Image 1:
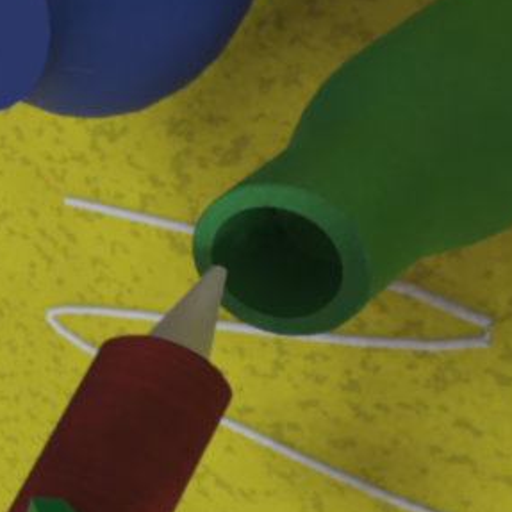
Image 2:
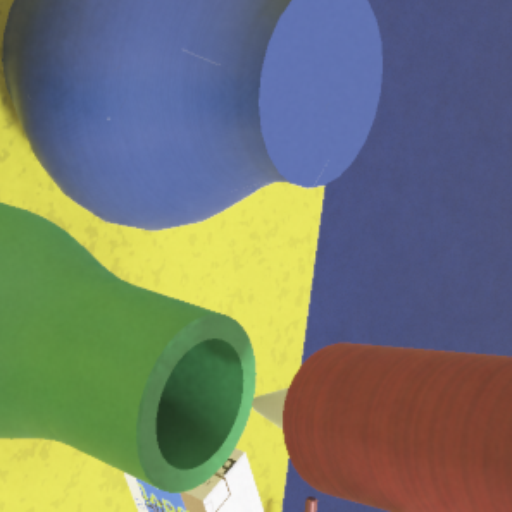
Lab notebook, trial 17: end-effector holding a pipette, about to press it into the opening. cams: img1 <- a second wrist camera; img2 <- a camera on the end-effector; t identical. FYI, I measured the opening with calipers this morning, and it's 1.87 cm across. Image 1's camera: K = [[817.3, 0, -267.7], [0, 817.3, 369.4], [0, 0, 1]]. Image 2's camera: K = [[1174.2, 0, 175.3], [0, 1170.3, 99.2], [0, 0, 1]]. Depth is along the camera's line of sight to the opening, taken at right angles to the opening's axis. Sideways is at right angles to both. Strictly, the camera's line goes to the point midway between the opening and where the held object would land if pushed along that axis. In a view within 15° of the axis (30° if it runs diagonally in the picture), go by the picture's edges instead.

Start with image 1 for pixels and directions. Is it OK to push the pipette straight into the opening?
Not yet. Swing the pipette's tail end 20° toward the top of the picture and 13° nearer to the camera, pivoting on its tip. Shift the pipette 4 mm toward the bottom of the picture. Then slide it straight in.
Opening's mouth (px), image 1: (273, 263)
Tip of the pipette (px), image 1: (218, 270)
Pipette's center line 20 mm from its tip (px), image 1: (160, 377)
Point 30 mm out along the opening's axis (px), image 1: (149, 362)
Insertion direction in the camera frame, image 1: [0.80, -0.50, 0.34]
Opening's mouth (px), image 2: (201, 404)
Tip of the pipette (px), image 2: (258, 403)
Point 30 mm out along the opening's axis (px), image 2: (385, 478)
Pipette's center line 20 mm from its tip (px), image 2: (347, 419)
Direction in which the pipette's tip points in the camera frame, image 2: [-0.49, 0.13, 0.86]
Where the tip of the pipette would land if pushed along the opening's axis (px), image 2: (221, 389)
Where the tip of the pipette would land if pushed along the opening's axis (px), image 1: (244, 250)

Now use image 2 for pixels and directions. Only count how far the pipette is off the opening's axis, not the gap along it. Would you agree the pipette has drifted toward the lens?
No

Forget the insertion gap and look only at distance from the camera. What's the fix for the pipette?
Move it toward the camera.
